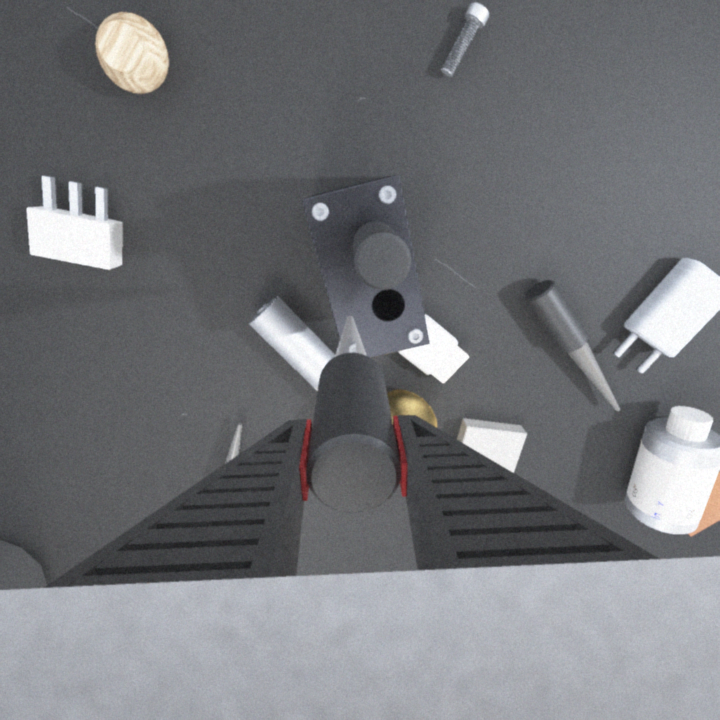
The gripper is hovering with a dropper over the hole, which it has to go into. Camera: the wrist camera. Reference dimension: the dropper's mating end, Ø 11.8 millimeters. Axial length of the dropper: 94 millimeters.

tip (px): [350, 318]
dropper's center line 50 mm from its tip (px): [351, 373]
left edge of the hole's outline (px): [371, 308]
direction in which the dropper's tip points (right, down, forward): [-0.03, -0.38, 0.92]
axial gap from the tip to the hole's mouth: 11 mm
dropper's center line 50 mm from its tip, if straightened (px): [351, 373]
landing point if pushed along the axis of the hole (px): [349, 310]
